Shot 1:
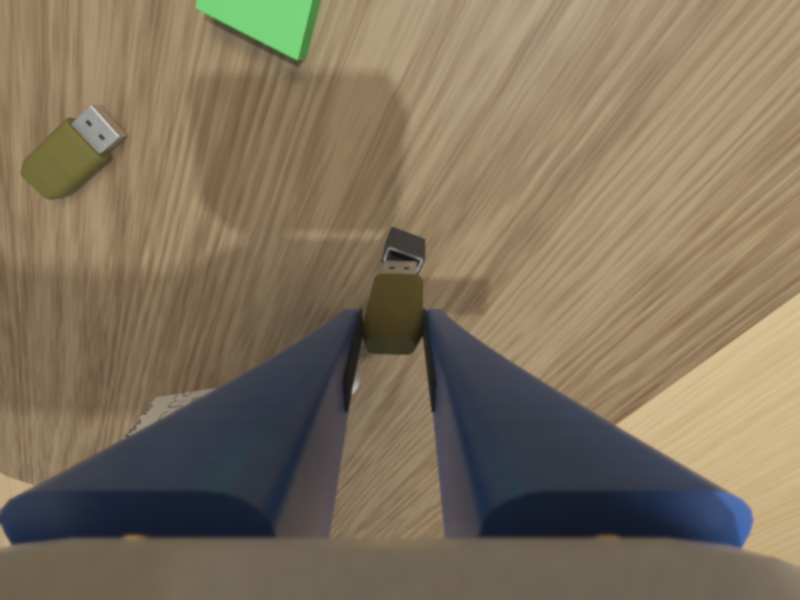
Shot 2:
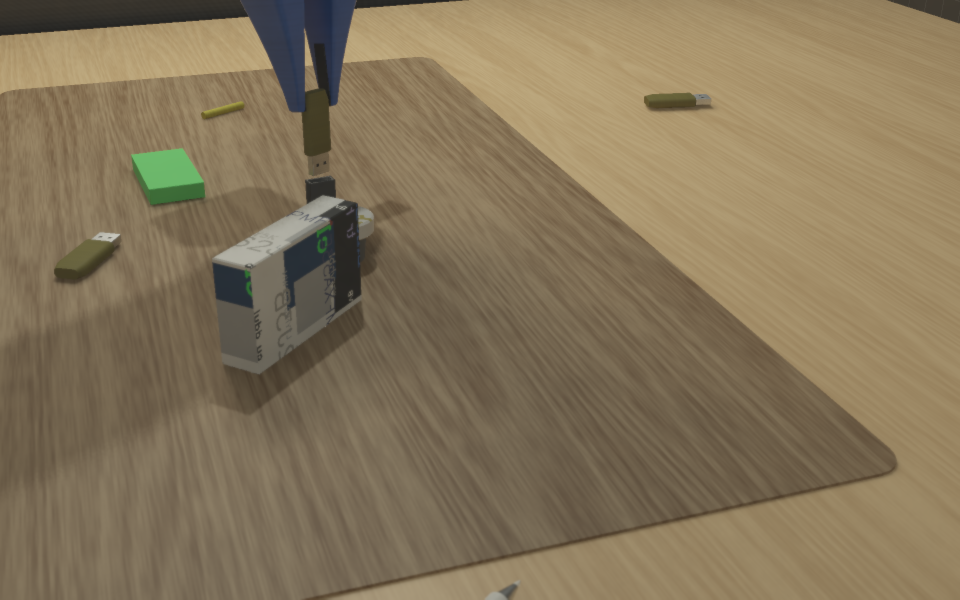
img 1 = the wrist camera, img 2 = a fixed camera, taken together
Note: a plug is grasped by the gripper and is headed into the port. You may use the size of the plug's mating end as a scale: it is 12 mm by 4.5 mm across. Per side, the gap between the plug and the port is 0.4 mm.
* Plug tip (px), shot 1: (400, 266)
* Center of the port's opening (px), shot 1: (403, 260)
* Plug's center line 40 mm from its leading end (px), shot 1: (392, 331)
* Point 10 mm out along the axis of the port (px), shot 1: (401, 272)
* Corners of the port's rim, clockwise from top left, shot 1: (389, 248), (421, 260), (416, 271), (384, 260)
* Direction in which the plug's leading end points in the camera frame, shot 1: [0.06, -0.52, 0.85]
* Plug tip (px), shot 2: (319, 172)
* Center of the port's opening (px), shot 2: (320, 179)
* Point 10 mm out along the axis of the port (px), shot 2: (319, 162)
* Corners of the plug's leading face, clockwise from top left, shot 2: (308, 174), (324, 169), (330, 171), (313, 176)
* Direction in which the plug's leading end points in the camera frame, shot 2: [0.00, 0.90, 0.43]
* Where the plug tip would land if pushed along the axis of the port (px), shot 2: (319, 180)
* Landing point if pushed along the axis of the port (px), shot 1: (401, 261)

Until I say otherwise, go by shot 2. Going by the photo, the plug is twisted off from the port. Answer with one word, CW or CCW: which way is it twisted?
CCW

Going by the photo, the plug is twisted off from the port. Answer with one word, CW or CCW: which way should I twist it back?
CW

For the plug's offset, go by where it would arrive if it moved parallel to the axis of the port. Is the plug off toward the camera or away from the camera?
toward the camera

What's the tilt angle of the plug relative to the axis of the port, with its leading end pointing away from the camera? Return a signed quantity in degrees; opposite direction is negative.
-1
